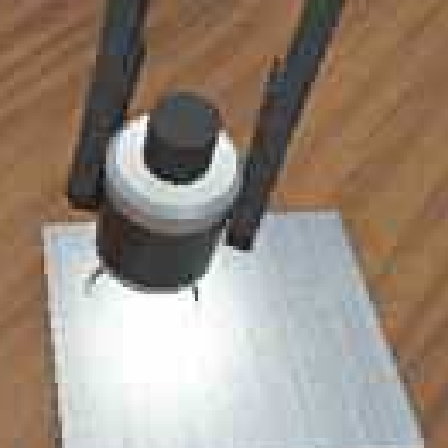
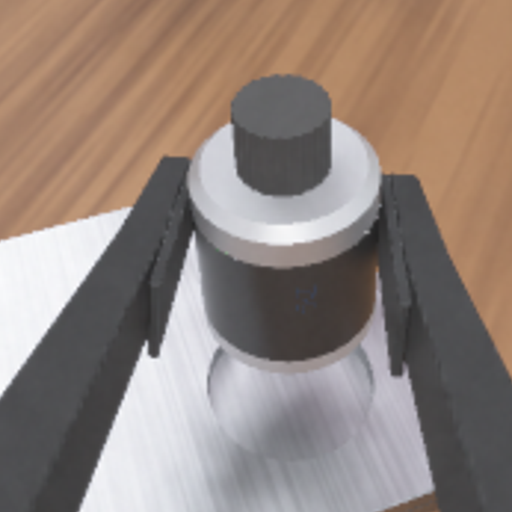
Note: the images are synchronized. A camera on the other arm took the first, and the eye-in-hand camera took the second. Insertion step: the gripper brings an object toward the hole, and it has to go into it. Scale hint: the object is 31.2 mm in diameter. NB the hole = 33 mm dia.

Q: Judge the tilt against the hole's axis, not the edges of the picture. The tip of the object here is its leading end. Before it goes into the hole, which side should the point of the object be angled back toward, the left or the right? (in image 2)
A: It should be angled back toward the left.
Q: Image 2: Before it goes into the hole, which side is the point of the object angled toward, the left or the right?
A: It's angled toward the right.
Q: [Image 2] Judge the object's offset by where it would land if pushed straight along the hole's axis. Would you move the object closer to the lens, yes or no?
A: Yes
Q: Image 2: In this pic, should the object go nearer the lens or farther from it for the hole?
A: Nearer
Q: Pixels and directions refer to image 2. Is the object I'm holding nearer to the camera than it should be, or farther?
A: It's farther than it should be.
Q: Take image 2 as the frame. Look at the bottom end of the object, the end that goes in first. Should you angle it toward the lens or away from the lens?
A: away
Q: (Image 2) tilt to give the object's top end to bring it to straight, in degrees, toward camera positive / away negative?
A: +5.1°
